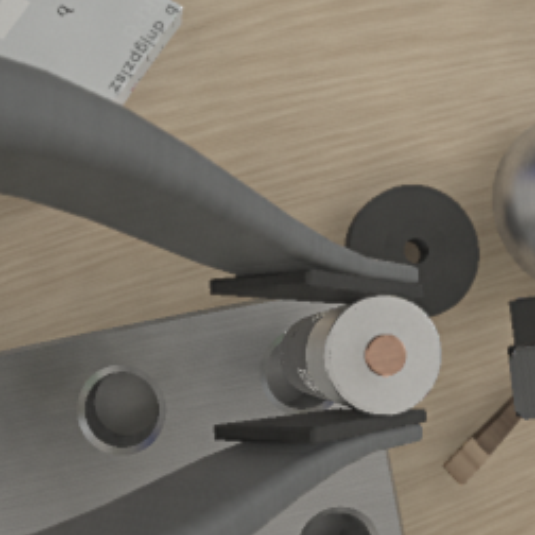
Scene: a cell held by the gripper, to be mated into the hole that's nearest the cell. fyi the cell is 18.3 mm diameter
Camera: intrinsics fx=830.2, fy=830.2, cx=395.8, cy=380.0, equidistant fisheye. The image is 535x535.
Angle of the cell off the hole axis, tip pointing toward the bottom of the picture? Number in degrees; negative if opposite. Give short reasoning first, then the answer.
Tip at [319, 355]
50 mm back along its center line: [364, 355]
If it were straight, that would be at [376, 353]
The difference has a component of 1.5 px toward the bottom of the picture
At about 5.92 px/mm, that's 1.5 / 5.92 = 0.3 mm
Its rear end leans asin(0.3 / 50) = 0° that way
Answer: 0
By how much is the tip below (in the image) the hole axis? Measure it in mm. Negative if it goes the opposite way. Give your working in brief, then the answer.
Tip at [319, 355], hole at [303, 372]
Gap along the axis ≈ 20.7 mm
Pushed straight in, it lands at [303, 355]
Its miss has a component of 17.2 px toward the top of the picture
Scale that way ≈ 3.97 px/mm
Offset = 17.2 / 3.97 = 4.3 mm
Answer: -4.3
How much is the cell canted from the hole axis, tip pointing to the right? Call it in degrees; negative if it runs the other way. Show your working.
Tip at [319, 355]
50 mm back along its center line: [364, 355]
If it were straight, that would be at [376, 353]
The difference has a component of 12.4 px to the left
At about 5.73 px/mm, that's 12.4 / 5.73 = 2.2 mm
Its rear end leans asin(2.2 / 50) = 3° that way, so its tip points to the right
Answer: 3
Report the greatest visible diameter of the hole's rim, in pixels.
75 px
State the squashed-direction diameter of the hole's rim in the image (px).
73 px
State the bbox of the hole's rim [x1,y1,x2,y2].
[266, 335, 339, 409]
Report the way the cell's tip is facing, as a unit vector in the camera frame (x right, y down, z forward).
[-0.24, -0.03, 0.97]
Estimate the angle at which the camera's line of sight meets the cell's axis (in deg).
9°
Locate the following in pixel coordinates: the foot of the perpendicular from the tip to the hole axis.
[319, 374]
